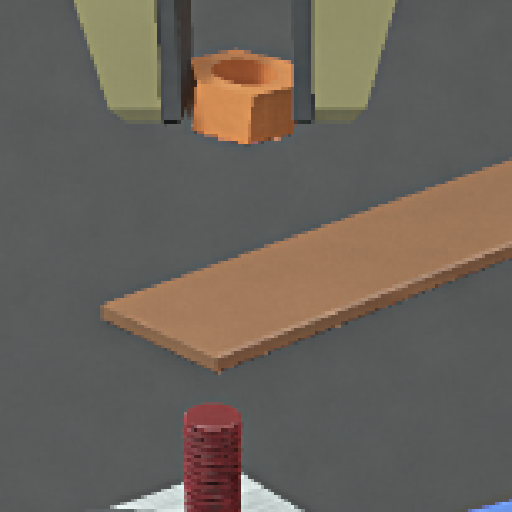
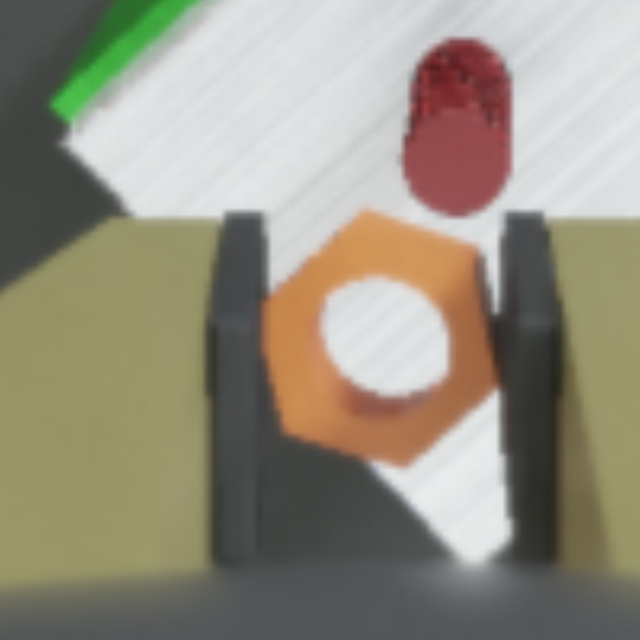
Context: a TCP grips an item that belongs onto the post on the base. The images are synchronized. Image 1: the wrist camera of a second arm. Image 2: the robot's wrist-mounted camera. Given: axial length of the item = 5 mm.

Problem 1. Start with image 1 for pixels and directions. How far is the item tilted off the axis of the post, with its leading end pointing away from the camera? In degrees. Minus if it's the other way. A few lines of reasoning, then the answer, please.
If it were straight, the item would be seen about 71° from end-on
It's seen about 67° from end-on
Its tail end leans 71 - 67 = 4° toward the camera, so its leading end points away from the camera
So: 4

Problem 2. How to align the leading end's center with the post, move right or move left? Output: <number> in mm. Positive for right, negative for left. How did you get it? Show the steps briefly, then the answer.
Leading end at (239, 122), post at (212, 415)
Gap along the axis ≈ 30.6 mm
Pushed straight on, it lands at (236, 414)
Its miss has a component of 24.1 px right
Scale that way ≈ 10.04 px/mm
Offset = 24.1 / 10.04 = 2.4 mm
So: -2.4
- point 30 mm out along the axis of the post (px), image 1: (213, 129)
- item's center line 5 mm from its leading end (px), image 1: (244, 72)
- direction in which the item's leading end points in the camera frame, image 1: [-0.07, 0.86, 0.50]
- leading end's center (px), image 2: (392, 326)
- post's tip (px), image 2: (456, 165)
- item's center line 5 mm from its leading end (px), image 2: (377, 349)
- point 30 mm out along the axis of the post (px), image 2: (445, 312)
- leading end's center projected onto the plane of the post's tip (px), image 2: (411, 174)
